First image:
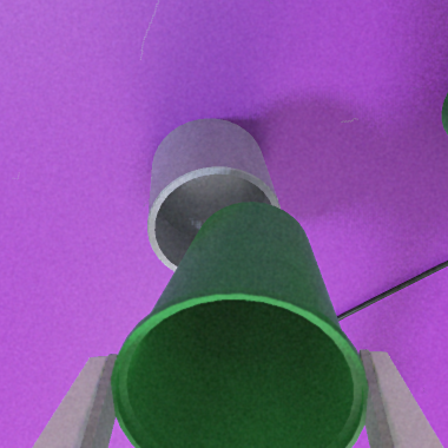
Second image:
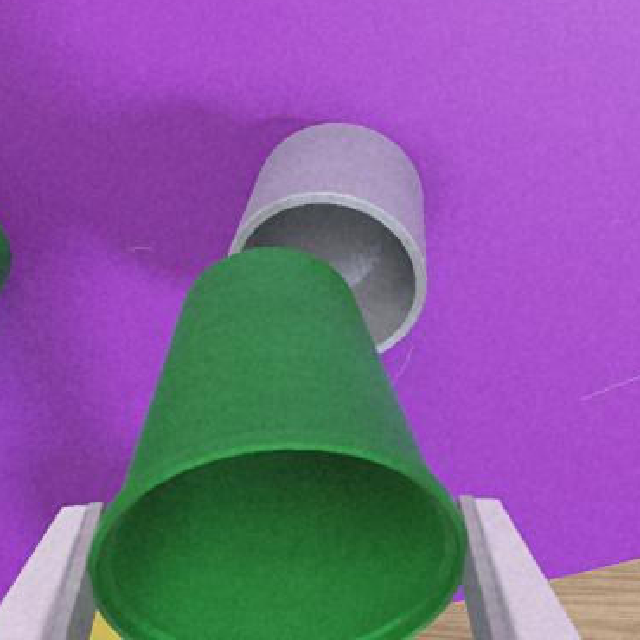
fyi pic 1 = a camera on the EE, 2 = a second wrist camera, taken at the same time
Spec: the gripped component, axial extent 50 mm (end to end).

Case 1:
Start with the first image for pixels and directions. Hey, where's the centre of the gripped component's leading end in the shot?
(252, 254)
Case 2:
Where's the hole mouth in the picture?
(216, 227)
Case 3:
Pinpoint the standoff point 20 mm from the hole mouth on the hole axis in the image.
(221, 270)
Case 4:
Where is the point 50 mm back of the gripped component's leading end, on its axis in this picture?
(238, 401)
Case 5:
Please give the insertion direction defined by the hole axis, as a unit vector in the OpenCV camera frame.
[-0.14, -0.43, 0.89]
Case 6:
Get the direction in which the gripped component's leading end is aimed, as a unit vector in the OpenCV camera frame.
[0.04, -0.36, 0.93]
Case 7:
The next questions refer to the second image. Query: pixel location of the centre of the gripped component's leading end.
(269, 320)
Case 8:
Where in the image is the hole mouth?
(324, 284)
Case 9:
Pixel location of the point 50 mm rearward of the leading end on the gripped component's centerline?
(281, 575)
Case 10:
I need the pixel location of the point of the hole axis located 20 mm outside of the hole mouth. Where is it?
(314, 346)
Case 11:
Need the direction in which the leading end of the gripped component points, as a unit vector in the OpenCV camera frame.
[-0.07, -0.51, 0.86]
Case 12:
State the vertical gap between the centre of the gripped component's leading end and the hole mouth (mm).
13.7 mm
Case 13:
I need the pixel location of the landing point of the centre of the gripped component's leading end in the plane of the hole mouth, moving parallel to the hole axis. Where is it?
(280, 279)
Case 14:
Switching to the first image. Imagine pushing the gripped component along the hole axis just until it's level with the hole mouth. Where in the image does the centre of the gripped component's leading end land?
(246, 226)
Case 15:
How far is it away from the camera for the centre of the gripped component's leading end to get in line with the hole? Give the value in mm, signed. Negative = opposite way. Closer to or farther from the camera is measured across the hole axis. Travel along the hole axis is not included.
-1.5
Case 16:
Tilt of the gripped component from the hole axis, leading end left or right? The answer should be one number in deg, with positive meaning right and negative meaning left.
10
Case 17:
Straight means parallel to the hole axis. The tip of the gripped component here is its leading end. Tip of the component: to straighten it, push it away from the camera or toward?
Toward
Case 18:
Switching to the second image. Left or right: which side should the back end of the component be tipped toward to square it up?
Left
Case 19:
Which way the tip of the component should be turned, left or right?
It should be turned to the right.
